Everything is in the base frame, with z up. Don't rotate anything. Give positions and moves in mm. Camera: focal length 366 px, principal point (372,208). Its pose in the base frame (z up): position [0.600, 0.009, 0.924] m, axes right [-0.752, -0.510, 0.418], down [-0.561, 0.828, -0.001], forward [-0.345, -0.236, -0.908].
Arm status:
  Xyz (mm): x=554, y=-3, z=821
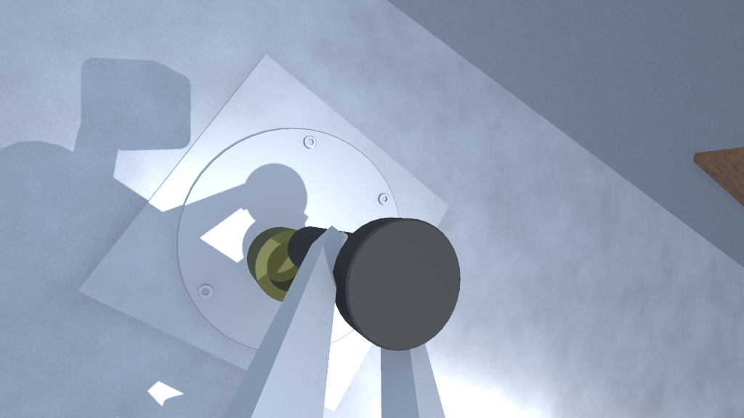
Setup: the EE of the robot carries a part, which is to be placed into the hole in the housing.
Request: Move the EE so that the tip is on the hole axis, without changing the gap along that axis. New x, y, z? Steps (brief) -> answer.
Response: Now at x=554, y=-3, z=821
Move by x=1, y=10, z=0
x: 554 + 1 = 555
y: -3 + 10 = 7
z: 821 + 0 = 821
Answer: x=555, y=7, z=821
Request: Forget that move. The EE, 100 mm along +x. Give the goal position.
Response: x=654, y=-3, z=821
